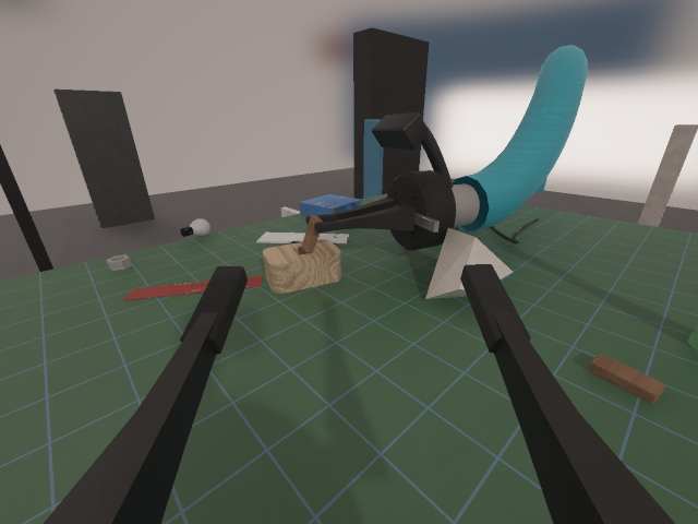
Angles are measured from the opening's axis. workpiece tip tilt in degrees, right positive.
-20.0
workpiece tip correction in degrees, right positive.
20.0
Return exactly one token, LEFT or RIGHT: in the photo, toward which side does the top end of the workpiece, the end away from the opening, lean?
RIGHT
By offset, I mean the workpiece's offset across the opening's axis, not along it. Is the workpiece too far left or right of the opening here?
right
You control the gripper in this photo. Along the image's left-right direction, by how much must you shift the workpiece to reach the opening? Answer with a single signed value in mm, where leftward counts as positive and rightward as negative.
+6 mm
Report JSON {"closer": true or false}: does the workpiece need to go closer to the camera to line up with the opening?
{"closer": false}
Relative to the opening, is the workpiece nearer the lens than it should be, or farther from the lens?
Nearer
